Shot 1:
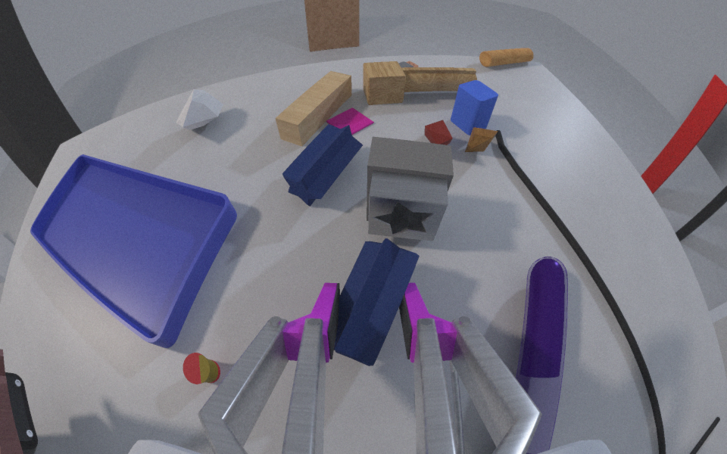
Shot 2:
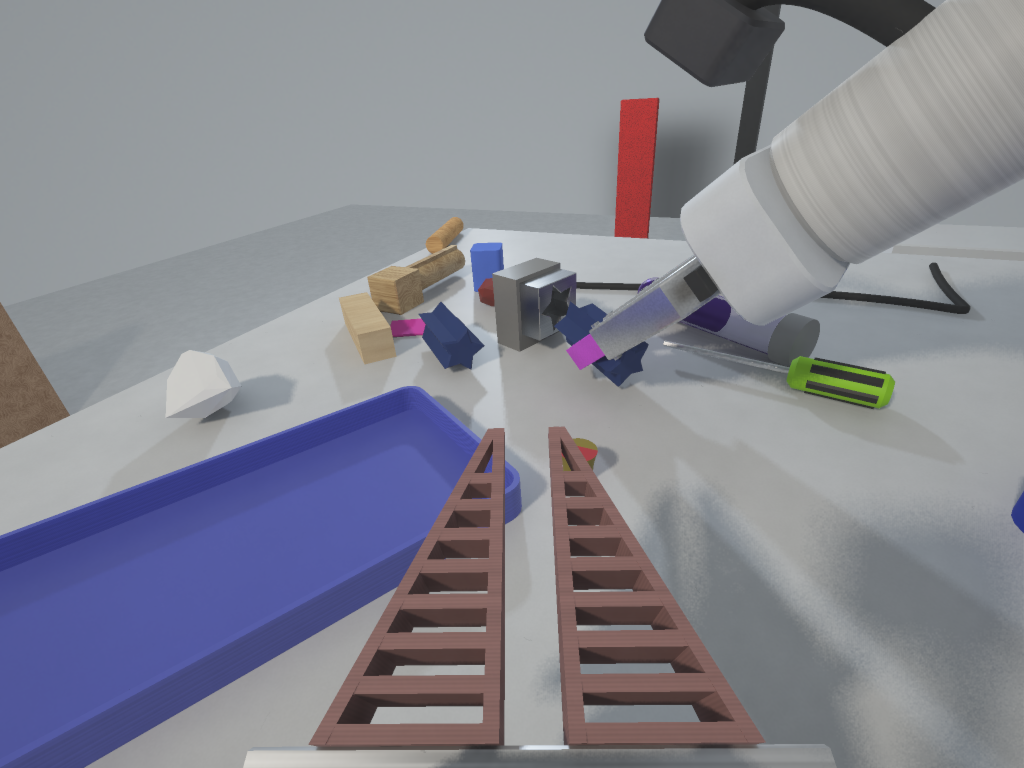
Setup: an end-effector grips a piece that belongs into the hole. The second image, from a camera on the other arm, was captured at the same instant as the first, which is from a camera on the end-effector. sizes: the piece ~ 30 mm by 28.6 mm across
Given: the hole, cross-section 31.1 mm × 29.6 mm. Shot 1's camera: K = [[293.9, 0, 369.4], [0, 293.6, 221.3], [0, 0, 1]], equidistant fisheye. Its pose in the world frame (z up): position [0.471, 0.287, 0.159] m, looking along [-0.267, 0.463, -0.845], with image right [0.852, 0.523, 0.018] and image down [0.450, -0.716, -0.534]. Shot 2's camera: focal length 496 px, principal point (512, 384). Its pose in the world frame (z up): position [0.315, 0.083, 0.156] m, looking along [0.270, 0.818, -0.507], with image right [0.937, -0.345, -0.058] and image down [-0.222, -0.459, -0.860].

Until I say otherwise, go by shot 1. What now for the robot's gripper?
Swing the piece's back end 17 deg right and 7 deg toward the camera, pivoting on its tip. Move the piece 4 mm right and 4 mm toward the camera. Then slide it straight in.
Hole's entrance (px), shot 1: (404, 221)
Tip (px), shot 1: (394, 250)
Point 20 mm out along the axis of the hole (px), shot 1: (402, 255)
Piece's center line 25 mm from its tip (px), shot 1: (375, 295)
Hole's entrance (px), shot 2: (558, 306)
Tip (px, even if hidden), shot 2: (573, 319)
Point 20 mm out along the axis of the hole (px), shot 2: (582, 313)
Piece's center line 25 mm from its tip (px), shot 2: (596, 337)
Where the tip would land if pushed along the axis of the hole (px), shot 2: (555, 313)
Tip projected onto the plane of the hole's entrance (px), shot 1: (396, 224)

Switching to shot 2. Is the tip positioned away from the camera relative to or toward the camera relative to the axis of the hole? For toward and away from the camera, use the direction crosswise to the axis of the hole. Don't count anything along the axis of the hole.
Toward

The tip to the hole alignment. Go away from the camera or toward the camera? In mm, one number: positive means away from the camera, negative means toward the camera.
1

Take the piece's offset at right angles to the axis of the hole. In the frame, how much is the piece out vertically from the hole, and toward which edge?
5 mm, toward the bottom edge
